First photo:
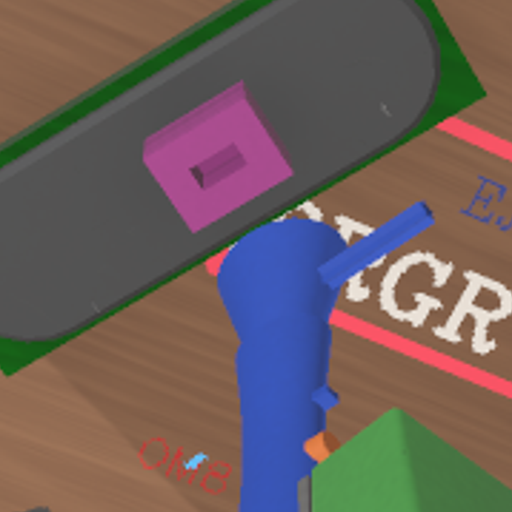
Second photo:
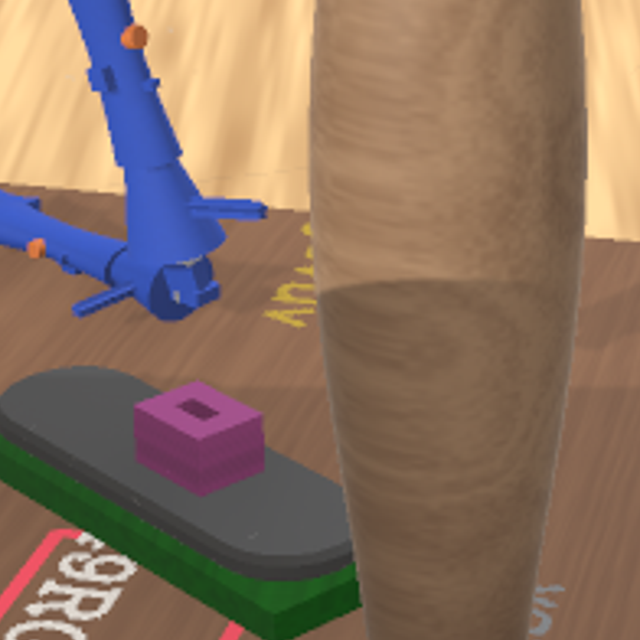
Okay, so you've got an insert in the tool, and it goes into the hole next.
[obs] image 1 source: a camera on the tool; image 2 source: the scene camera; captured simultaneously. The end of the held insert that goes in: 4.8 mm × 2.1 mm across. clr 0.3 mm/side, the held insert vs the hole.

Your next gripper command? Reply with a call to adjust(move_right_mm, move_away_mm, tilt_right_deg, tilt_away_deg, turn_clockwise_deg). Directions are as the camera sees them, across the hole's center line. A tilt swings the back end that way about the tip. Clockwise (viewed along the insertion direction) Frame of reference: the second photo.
adjust(0.3, 5.7, 14, -2, 9)
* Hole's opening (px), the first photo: [218, 166]
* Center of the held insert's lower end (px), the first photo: [282, 236]
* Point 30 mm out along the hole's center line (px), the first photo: [222, 277]
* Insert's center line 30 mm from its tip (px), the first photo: [283, 468]
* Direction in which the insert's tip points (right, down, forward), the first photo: [0.01, -0.56, 0.83]
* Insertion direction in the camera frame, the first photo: [-0.05, -0.34, 0.94]
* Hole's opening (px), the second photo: [197, 409]
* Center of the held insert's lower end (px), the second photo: [190, 287]
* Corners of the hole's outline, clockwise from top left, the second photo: [174, 405], [192, 398], [221, 413], [203, 420]
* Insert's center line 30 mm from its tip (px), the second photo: [112, 43]
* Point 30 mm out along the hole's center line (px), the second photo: [188, 171]
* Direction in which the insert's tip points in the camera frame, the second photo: [0.26, 0.90, 0.35]
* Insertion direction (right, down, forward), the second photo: [0.01, 0.93, 0.37]
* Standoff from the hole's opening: 18.1 mm
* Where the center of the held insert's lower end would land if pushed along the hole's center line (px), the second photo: [195, 431]
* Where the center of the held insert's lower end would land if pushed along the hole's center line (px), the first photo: [273, 174]
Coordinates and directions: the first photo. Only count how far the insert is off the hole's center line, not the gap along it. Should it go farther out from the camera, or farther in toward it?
Farther in toward the camera, 1.4 mm.
